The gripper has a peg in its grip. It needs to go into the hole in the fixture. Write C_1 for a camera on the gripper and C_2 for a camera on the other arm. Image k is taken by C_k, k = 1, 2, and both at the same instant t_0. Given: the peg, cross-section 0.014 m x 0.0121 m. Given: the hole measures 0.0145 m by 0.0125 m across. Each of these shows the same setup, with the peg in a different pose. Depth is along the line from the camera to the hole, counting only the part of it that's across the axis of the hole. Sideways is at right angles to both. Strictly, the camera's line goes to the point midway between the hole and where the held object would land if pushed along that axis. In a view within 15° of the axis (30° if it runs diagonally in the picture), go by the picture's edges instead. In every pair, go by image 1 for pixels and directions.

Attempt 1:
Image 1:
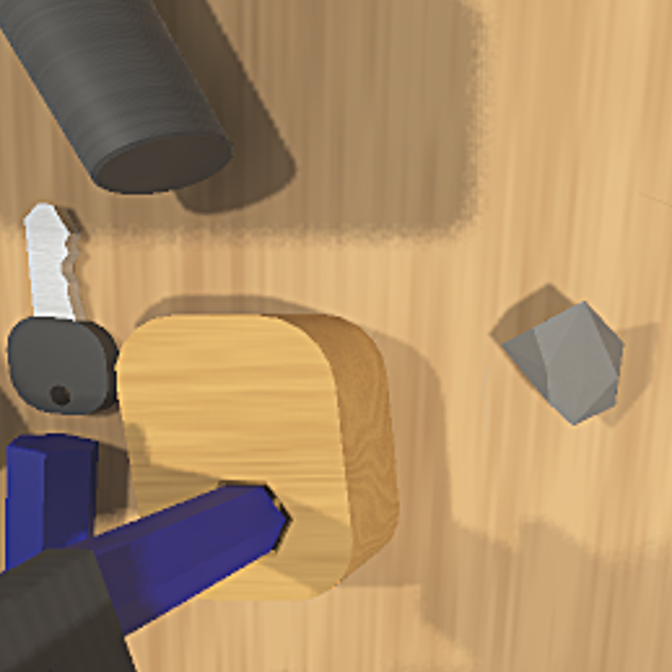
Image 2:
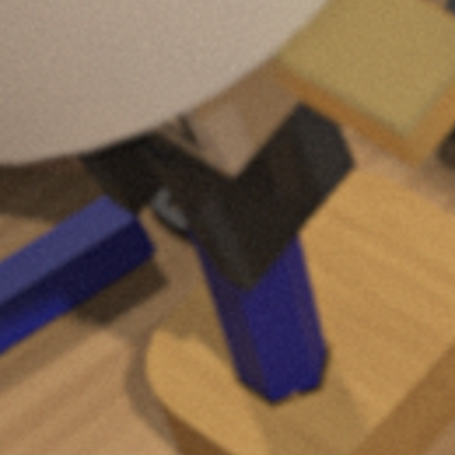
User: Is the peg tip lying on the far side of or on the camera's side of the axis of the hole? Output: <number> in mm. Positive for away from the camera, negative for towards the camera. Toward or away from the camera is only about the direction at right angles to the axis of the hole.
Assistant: 0

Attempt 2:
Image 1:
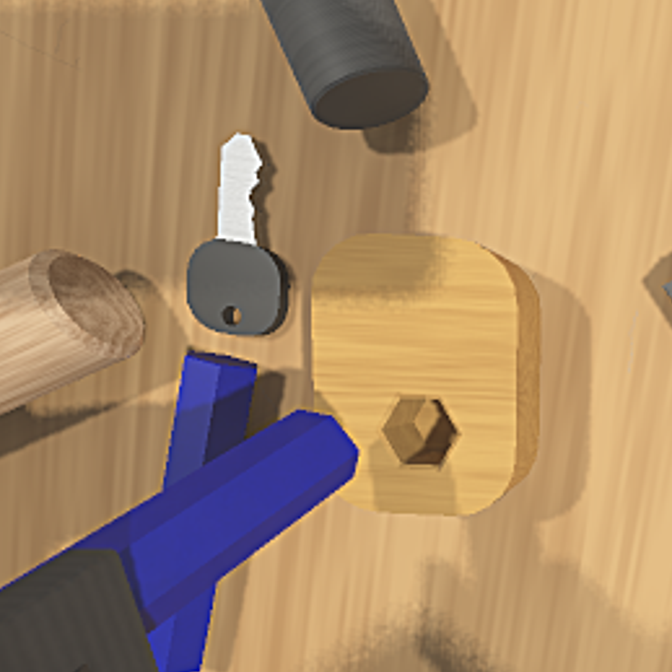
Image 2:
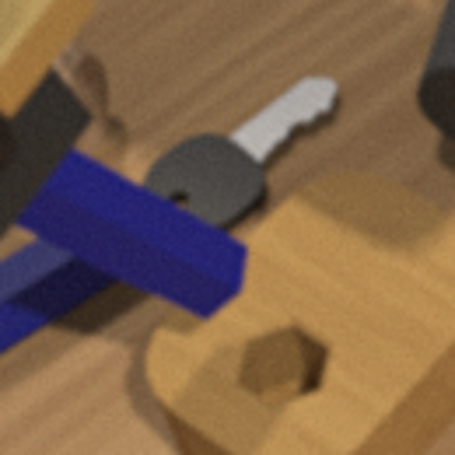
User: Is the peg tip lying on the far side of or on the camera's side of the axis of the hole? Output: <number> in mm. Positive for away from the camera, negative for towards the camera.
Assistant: 9
